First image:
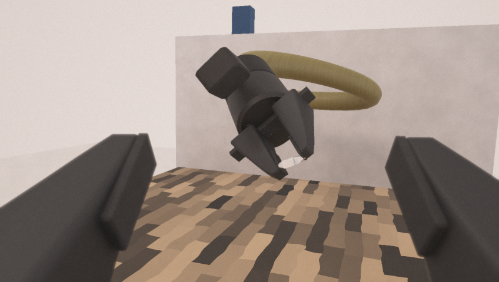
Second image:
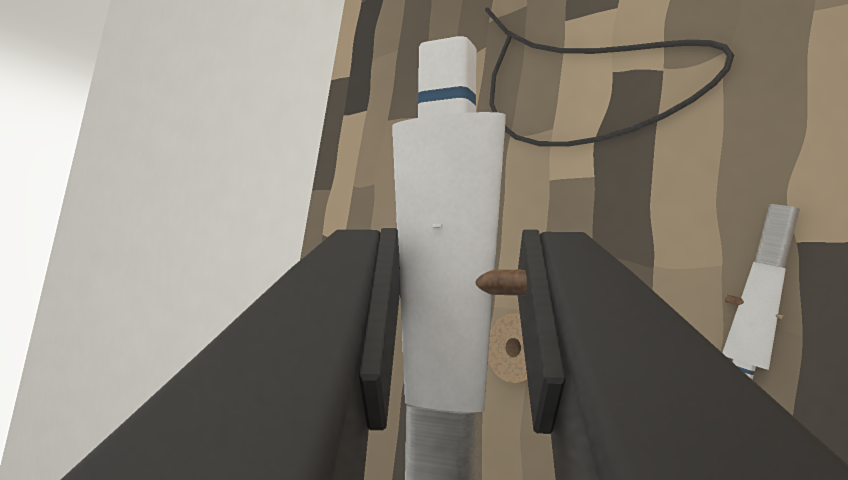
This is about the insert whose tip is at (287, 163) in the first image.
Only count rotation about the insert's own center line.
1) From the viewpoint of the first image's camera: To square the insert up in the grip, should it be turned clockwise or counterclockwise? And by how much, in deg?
23° counterclockwise

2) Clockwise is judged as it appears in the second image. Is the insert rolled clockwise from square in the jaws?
no

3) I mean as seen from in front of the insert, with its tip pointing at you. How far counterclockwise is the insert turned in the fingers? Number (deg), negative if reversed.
-23
